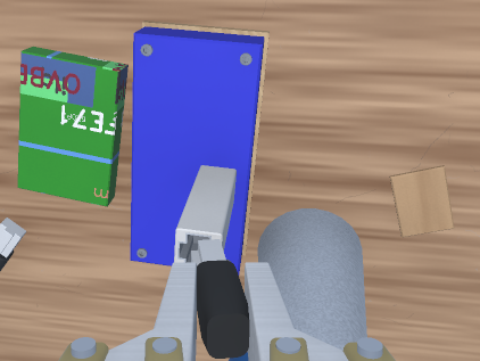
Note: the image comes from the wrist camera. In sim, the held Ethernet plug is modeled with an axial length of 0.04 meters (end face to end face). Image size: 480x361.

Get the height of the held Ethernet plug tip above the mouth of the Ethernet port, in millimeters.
1

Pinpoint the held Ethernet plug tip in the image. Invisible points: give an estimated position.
(208,256)

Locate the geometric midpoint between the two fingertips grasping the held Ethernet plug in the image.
(220,294)

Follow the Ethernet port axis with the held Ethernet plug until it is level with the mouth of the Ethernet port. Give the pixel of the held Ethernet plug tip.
(209,254)

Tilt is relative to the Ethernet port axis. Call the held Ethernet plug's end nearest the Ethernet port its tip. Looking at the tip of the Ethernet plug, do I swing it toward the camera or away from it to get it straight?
Toward

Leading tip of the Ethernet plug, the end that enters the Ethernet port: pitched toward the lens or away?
Away

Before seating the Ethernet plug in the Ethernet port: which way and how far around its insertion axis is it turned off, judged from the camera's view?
counterclockwise 4°

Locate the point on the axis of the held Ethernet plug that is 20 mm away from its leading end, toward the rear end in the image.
(217,291)

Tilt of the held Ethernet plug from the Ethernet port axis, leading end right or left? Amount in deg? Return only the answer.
13 degrees left

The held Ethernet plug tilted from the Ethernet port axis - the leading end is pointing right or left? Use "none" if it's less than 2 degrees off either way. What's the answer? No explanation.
Left

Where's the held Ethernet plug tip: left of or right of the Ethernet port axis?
Right

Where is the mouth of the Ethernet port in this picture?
(197,252)
